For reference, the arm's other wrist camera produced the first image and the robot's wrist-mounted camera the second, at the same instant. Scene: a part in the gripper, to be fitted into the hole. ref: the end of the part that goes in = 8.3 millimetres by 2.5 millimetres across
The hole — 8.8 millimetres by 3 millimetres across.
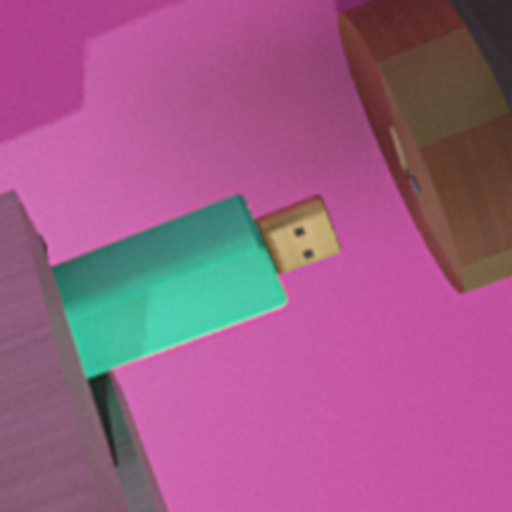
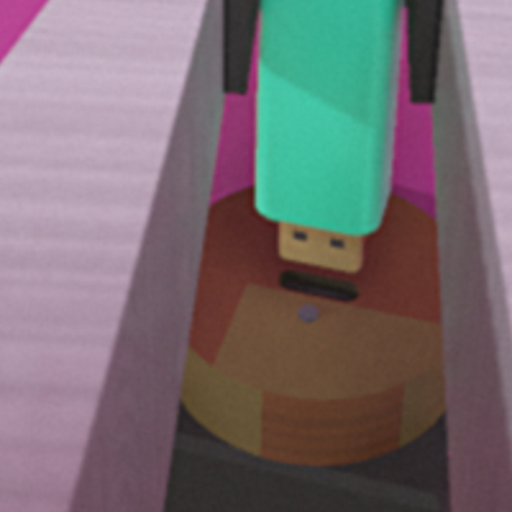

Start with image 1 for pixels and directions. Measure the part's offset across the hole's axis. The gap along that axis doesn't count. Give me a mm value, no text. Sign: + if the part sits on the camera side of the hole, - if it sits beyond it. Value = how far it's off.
5.3

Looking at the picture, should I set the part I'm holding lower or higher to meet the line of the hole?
higher
